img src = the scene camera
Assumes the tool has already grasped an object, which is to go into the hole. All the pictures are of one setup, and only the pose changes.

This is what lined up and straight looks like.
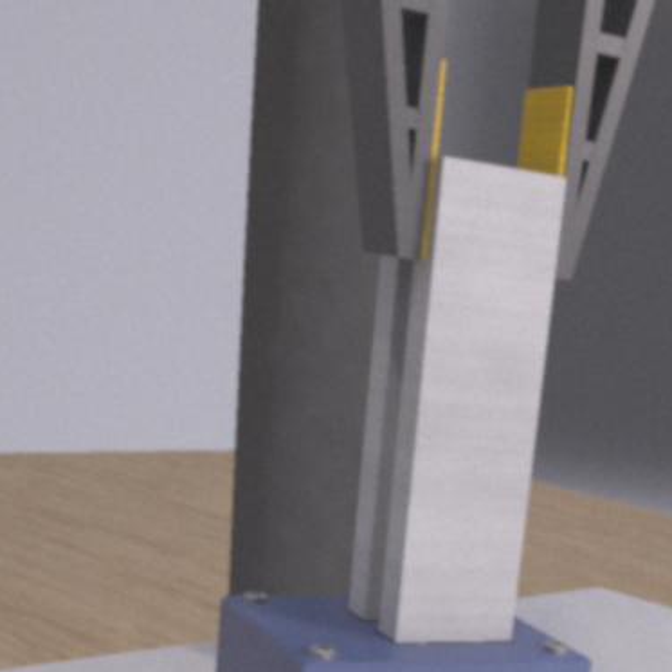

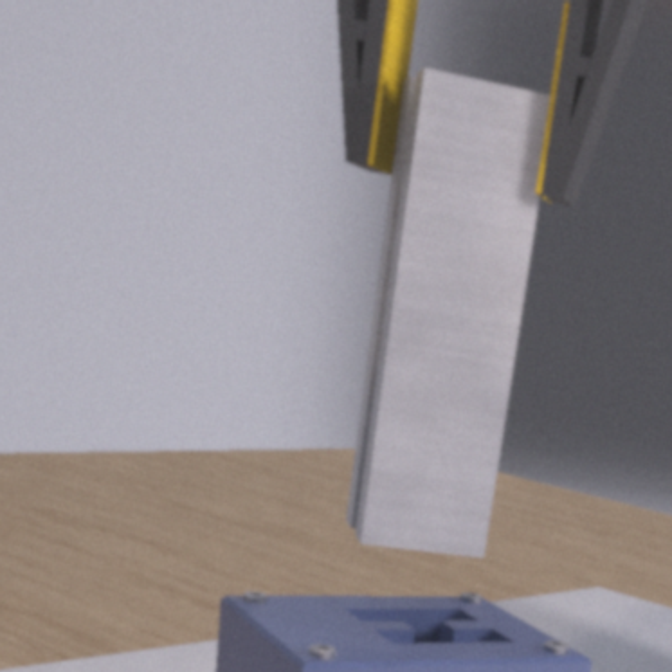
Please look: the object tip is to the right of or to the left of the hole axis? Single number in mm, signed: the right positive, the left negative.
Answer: -5

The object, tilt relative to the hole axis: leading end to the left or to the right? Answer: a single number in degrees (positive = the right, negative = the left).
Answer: -2

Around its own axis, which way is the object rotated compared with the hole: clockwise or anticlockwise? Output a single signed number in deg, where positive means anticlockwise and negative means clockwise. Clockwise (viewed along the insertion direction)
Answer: -14

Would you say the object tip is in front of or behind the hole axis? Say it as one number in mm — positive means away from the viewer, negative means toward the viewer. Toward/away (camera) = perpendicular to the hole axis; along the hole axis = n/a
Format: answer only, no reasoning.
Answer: 11

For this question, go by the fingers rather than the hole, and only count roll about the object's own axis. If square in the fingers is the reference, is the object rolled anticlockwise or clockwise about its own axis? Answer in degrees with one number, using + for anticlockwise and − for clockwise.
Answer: 23

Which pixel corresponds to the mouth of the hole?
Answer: (428,625)

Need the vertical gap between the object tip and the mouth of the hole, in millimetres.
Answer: 16 mm

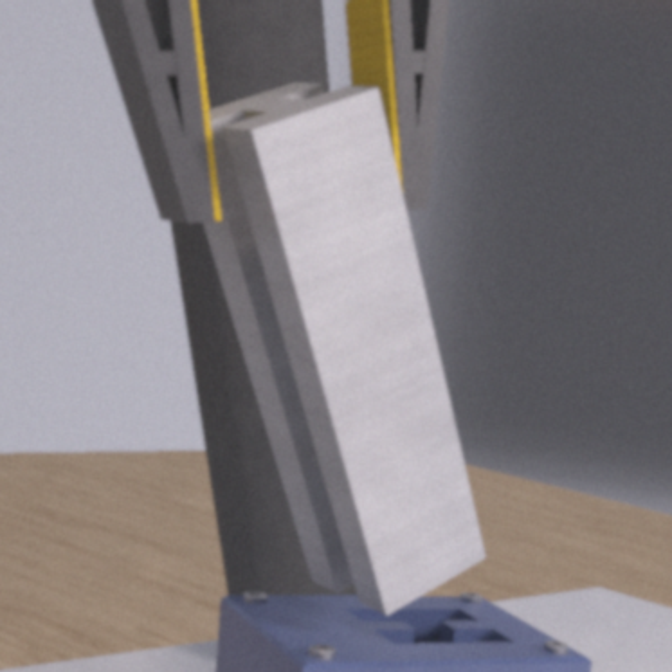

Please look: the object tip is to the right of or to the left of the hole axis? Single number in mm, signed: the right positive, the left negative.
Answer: -7

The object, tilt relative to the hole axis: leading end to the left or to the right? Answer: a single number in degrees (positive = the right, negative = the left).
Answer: 18

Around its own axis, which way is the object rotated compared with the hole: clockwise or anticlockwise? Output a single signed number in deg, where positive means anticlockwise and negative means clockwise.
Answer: 14

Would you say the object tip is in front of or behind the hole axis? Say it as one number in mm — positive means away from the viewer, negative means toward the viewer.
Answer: -4

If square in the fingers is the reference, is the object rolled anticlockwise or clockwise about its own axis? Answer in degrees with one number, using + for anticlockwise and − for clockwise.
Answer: 14

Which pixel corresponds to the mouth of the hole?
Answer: (428,625)

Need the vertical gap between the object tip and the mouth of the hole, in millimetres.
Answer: 12 mm

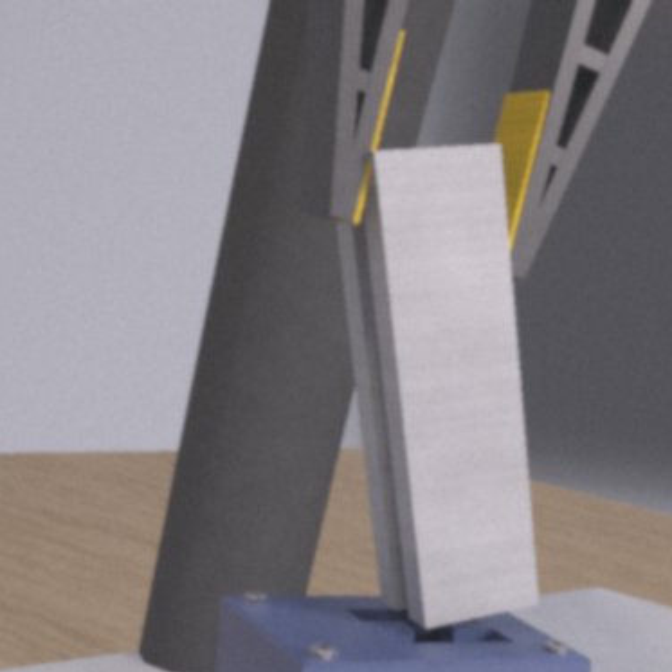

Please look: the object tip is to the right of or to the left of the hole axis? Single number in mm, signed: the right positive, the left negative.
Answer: 6

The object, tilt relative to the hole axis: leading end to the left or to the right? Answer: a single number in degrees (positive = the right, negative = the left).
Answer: 12

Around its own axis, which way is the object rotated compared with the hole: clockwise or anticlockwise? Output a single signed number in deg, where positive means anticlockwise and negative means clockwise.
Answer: -1

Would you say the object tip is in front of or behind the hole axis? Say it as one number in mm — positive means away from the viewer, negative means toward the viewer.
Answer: 8

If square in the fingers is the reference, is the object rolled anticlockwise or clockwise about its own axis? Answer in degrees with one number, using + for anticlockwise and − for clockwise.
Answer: -2

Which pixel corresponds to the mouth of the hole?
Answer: (428,625)

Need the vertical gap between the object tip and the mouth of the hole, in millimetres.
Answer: 4 mm

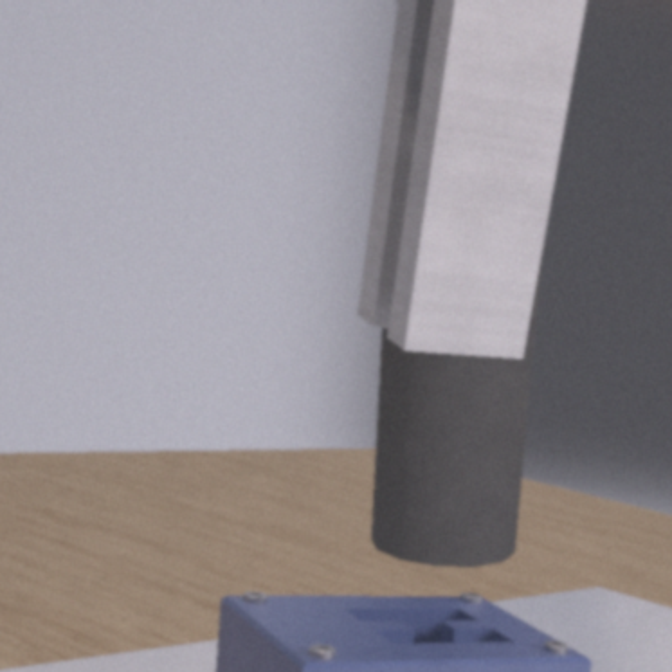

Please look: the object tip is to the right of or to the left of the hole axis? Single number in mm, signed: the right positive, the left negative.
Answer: -4

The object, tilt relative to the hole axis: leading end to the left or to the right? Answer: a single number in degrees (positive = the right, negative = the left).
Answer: -3

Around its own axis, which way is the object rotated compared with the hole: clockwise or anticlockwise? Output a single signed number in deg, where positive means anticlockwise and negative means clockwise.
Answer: 0

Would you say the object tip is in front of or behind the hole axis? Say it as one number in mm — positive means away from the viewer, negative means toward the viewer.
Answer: 6

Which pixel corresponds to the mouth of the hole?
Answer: (428,625)

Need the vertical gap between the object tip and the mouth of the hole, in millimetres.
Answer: 58 mm

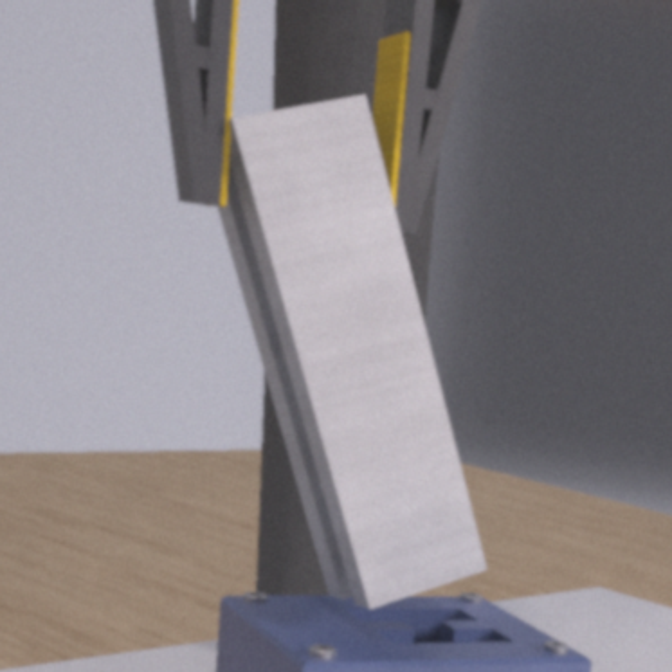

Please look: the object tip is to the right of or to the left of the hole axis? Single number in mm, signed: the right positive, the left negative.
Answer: -5

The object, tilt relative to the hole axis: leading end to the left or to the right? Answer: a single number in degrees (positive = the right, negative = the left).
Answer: 20

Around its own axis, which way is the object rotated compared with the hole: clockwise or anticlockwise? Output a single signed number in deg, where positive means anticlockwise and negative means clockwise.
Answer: -2

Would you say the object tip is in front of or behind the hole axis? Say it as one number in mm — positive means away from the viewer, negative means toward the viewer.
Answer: -3

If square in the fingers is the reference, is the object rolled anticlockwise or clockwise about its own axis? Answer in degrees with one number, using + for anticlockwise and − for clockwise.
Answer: 3

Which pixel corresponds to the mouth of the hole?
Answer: (428,625)

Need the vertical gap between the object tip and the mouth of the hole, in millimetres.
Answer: 9 mm

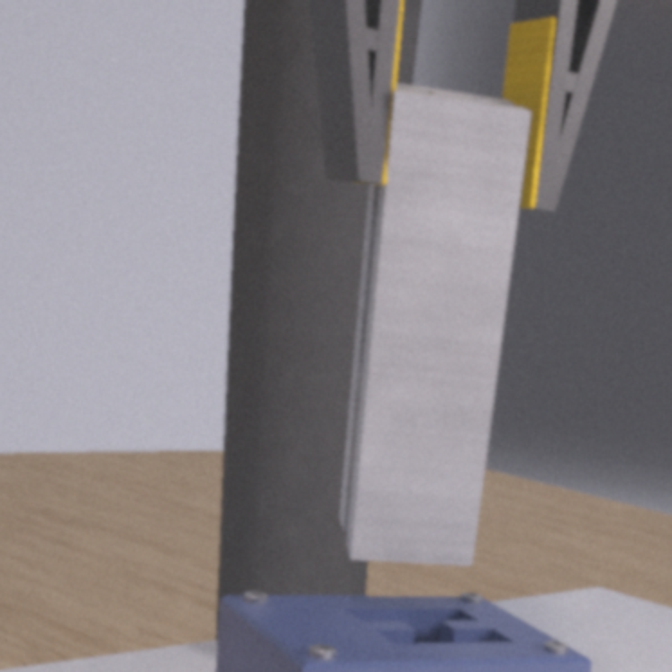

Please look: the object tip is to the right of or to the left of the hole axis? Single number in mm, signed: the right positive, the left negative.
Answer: -7

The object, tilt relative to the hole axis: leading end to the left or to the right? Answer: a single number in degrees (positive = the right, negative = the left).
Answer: -1

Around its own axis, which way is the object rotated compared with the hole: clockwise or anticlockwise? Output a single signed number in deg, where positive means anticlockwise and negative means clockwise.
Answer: -15

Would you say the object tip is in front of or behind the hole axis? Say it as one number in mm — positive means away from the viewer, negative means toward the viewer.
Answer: 17

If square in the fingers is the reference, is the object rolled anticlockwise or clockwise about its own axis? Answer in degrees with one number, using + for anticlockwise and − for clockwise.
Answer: -14

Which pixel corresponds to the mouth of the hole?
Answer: (428,625)

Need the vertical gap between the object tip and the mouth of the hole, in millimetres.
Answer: 14 mm

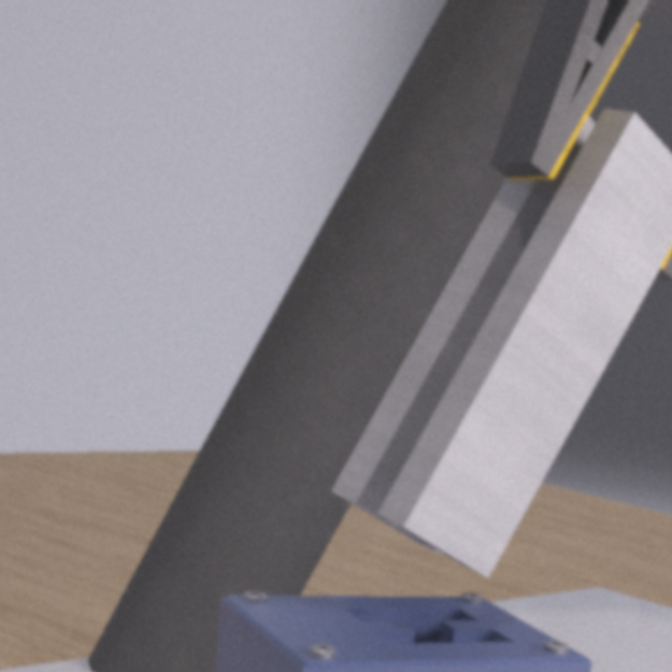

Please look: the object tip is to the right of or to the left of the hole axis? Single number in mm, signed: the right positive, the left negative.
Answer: -6

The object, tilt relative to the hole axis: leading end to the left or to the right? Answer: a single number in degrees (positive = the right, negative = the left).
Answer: -23

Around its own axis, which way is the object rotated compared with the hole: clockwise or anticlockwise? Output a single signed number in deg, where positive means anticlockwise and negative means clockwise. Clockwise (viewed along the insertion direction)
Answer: 14

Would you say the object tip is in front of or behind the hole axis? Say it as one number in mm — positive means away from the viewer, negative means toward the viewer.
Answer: -3

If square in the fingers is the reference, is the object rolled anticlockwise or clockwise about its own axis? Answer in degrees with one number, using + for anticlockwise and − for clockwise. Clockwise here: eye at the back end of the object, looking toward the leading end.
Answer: 14

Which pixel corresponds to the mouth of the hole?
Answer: (428,625)

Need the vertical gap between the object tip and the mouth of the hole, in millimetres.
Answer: 19 mm
